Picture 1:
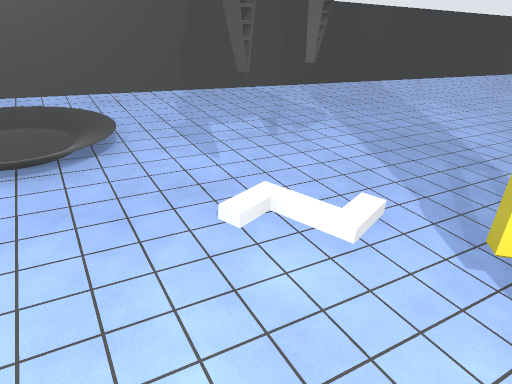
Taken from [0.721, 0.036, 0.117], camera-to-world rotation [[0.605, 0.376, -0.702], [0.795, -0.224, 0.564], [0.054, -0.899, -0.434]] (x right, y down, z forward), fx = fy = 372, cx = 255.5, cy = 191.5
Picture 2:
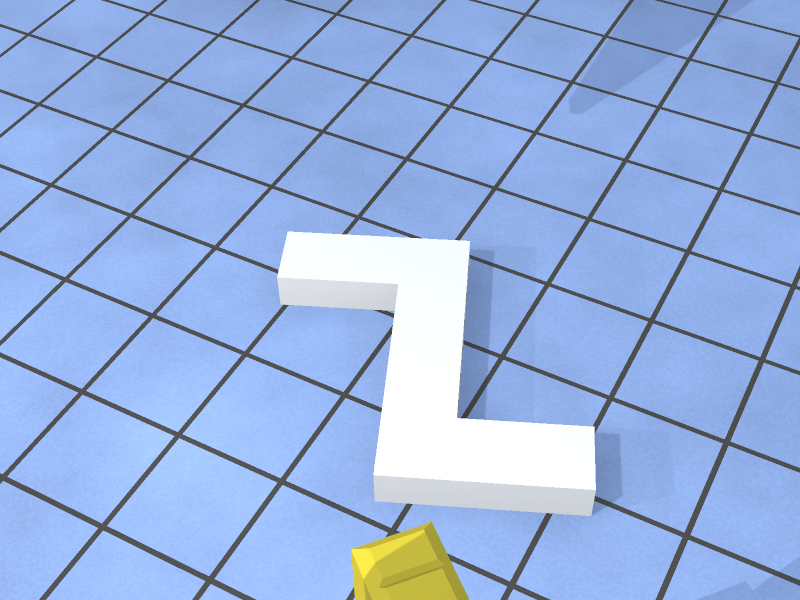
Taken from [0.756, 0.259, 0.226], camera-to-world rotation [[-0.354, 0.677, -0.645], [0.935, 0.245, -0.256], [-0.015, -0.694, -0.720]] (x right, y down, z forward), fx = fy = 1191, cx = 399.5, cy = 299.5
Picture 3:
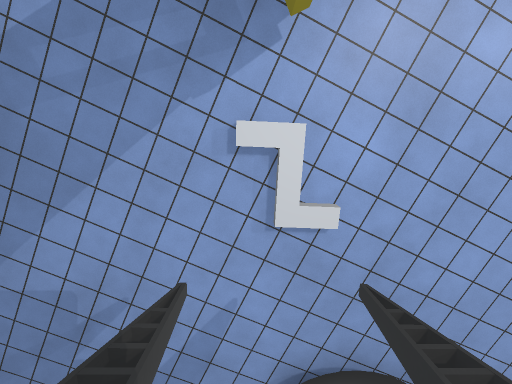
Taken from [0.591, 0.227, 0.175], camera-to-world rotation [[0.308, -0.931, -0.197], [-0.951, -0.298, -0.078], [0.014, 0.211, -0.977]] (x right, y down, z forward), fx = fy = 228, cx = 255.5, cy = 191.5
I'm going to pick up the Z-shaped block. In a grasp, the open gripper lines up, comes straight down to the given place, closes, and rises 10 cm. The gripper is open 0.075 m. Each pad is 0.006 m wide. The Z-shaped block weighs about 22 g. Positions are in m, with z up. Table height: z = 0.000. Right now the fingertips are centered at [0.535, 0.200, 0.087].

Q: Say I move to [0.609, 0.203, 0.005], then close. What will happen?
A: A finger hits the Z-shaped block on the way in.

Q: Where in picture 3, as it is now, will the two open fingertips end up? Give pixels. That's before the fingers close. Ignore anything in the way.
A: [240, 129] and [344, 130]

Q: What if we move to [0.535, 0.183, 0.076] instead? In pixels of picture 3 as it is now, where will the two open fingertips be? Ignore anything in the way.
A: [227, 283] and [380, 284]

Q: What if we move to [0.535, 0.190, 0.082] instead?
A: [211, 287] and [374, 288]

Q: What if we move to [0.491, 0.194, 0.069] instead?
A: [186, 338] and [322, 338]

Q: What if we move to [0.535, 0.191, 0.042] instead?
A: [221, 247] and [339, 248]
